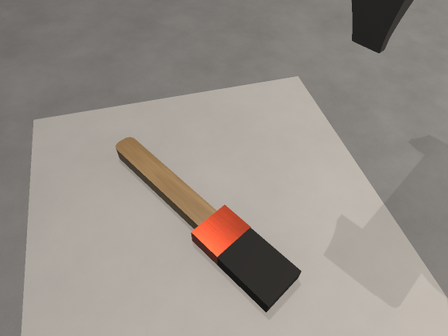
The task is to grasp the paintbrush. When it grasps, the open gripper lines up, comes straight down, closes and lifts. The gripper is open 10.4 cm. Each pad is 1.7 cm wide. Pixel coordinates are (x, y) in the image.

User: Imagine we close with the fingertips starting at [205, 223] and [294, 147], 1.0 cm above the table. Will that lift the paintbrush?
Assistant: No.
